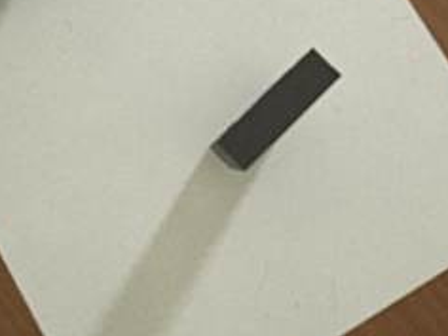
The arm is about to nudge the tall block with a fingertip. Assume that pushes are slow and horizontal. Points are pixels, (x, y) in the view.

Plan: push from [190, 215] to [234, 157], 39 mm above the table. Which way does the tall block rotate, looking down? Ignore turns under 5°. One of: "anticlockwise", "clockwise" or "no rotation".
no rotation
